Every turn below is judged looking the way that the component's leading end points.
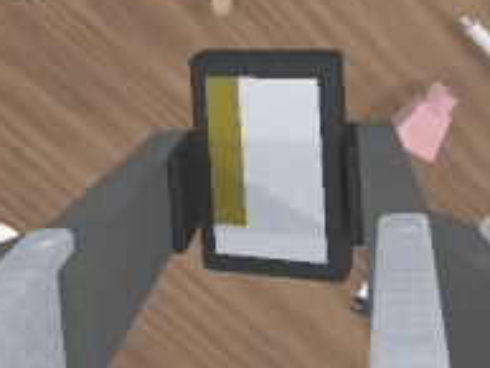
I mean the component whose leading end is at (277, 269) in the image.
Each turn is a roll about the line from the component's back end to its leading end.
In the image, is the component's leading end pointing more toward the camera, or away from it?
away

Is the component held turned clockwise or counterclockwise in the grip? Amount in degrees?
clockwise, 13°
